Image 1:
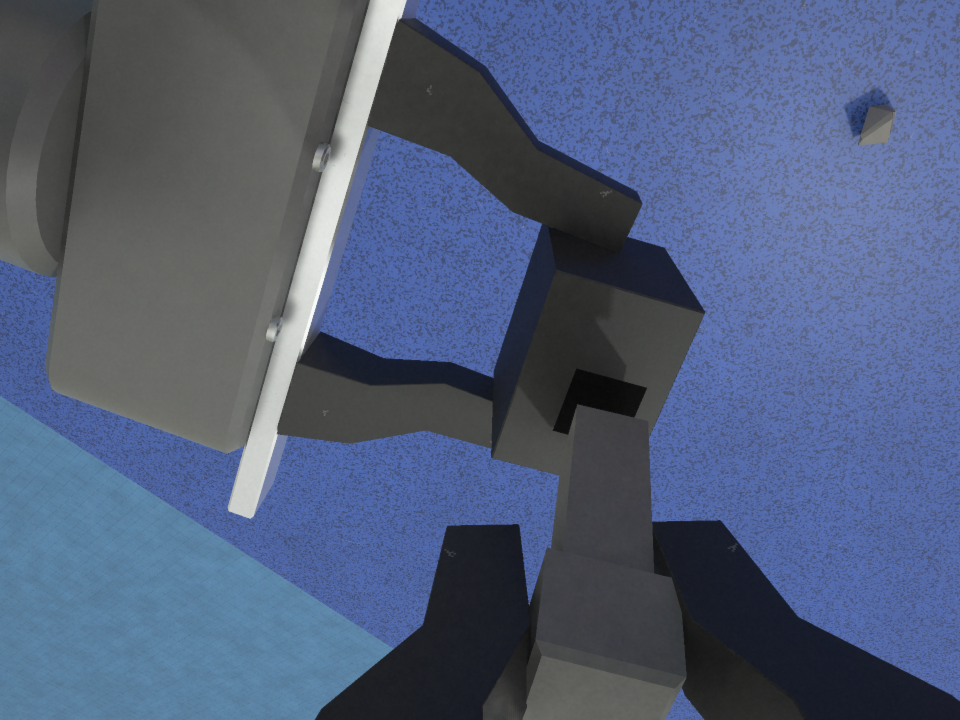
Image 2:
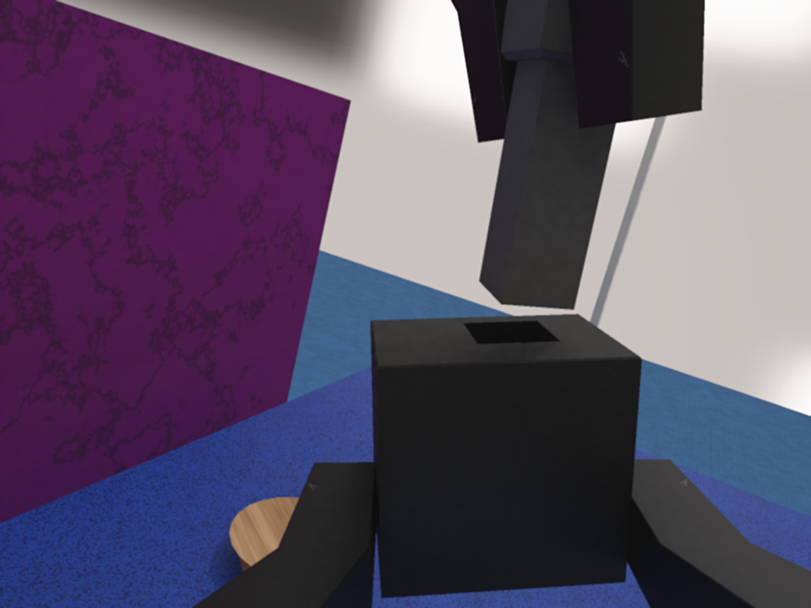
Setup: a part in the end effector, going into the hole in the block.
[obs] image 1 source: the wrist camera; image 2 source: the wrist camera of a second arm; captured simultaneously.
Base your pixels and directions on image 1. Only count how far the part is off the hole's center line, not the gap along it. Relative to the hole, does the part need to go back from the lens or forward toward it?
Forward toward the lens, 2.7 mm.

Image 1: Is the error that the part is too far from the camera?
Yes

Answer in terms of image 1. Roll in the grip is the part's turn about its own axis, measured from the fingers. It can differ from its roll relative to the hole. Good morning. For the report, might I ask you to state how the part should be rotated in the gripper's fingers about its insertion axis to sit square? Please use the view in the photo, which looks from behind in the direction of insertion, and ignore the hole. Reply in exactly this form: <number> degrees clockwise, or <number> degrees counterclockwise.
10 degrees counterclockwise

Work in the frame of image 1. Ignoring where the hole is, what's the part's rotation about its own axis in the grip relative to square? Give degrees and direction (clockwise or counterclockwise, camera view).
10° clockwise

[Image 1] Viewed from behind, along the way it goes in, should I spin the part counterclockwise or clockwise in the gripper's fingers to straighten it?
counterclockwise

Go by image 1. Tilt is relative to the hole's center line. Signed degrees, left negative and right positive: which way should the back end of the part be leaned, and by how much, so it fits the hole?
+9°

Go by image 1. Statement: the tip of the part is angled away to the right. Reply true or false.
true

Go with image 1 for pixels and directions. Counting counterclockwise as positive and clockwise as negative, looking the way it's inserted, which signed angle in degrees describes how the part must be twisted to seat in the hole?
-6°

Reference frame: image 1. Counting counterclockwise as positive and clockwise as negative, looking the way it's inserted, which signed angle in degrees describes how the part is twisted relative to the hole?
6°

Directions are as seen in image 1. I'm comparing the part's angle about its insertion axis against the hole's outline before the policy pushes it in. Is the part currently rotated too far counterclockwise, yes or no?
Yes.

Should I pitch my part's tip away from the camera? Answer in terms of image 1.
Yes.

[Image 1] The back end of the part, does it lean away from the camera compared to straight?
Yes

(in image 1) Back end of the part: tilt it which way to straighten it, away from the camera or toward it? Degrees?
Toward the camera, 4°
